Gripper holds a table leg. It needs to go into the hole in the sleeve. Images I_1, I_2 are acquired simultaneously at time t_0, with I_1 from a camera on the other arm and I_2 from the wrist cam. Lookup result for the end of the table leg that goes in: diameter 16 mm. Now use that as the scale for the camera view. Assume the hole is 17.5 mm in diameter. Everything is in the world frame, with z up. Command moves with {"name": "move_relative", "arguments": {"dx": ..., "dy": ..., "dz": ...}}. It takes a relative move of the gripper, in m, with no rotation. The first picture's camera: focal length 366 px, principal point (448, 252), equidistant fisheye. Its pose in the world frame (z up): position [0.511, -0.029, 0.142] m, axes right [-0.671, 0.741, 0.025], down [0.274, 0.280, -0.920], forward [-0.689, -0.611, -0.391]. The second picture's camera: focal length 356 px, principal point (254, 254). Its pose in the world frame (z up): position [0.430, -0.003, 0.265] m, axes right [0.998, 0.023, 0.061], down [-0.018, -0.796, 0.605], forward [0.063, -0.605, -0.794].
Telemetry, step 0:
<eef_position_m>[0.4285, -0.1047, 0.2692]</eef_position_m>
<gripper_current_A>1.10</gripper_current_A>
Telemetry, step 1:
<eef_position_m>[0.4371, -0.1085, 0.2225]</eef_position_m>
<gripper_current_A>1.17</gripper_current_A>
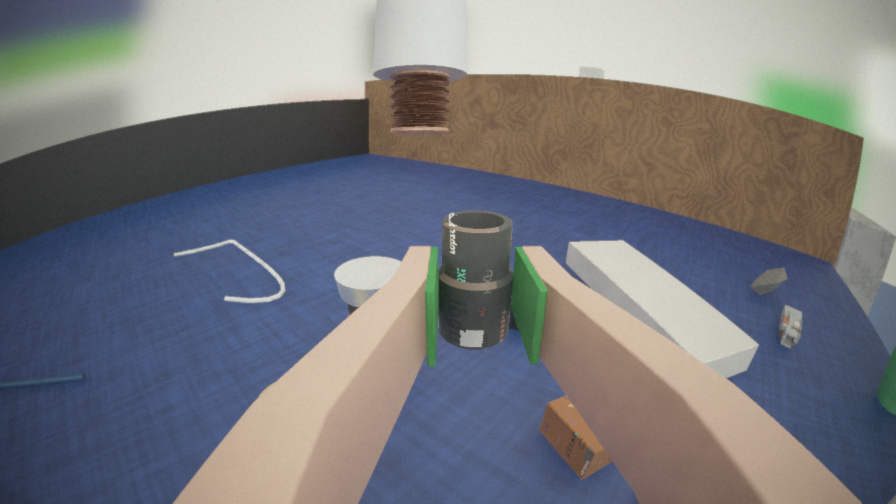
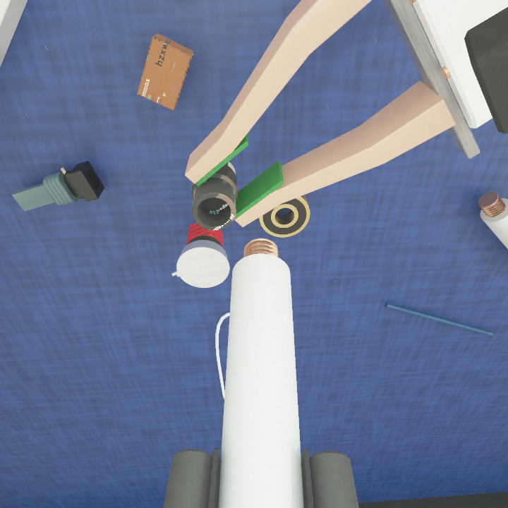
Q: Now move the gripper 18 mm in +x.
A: {"name": "move_relative", "arguments": {"dx": 0.0180, "dy": 0.0000, "dz": 0.0000}}

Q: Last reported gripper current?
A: 1.17 A

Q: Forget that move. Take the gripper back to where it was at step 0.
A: {"name": "move_relative", "arguments": {"dx": -0.0086, "dy": 0.0038, "dz": 0.0467}}
